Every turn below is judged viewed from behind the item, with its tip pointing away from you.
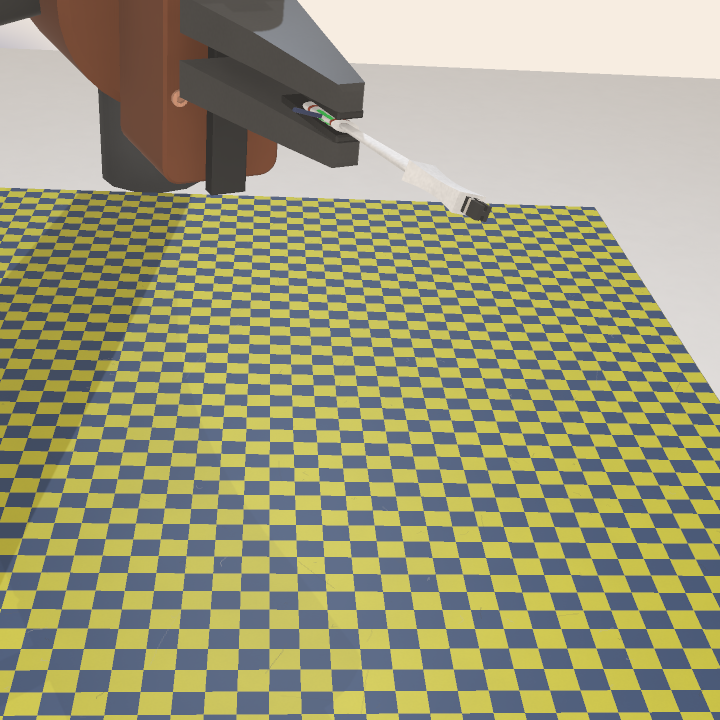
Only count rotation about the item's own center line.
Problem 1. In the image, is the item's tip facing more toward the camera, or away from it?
toward
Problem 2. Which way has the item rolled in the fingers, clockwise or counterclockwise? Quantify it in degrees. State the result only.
18° counterclockwise
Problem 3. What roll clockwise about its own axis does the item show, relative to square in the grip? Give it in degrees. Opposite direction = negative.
-18
